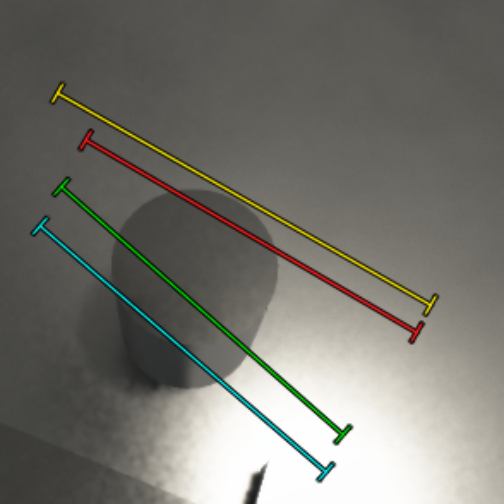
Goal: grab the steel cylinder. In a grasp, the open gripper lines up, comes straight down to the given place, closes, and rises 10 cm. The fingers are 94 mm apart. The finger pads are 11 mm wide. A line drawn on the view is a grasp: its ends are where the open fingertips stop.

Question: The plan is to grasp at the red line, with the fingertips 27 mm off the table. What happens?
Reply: It slips out as the fingers close.
